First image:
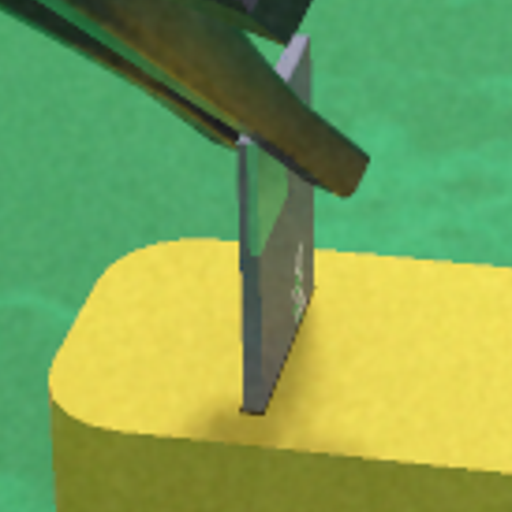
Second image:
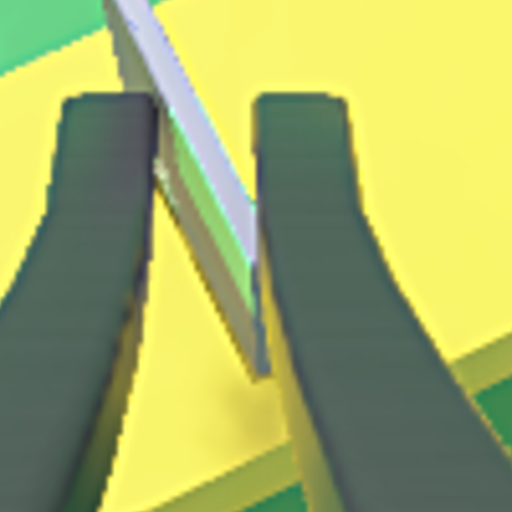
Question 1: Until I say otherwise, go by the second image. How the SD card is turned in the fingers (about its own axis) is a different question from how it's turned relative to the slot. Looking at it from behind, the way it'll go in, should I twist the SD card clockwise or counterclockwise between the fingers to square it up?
clockwise

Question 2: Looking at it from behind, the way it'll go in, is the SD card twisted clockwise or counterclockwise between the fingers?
counterclockwise

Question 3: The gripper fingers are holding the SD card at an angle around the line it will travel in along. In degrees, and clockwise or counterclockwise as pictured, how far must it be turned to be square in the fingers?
26 degrees, clockwise
